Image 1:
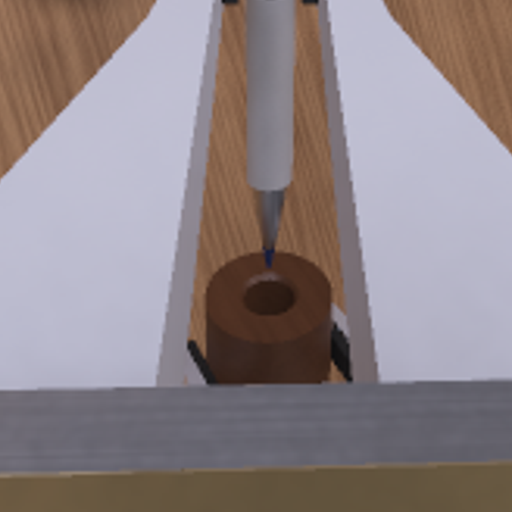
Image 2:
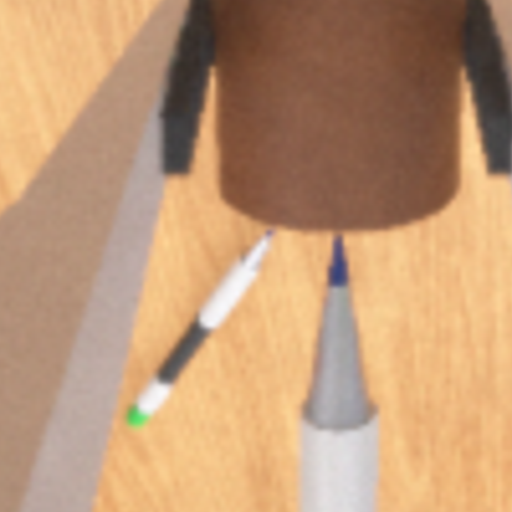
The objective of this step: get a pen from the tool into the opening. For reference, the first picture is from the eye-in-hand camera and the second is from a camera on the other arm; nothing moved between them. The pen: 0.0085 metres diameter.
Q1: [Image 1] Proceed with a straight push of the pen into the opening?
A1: Yes. It's lined up and straight, so slide it straight in.
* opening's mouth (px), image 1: (269, 294)
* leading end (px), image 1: (268, 266)
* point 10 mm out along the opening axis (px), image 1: (269, 251)
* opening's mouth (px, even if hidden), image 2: (339, 181)
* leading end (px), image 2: (338, 236)
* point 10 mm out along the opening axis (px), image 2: (338, 270)
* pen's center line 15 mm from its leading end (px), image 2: (338, 365)
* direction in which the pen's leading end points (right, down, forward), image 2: [0.01, -0.95, -0.30]
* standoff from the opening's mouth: 6.3 mm
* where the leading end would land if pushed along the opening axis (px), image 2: (338, 180)
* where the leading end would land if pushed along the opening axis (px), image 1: (268, 293)
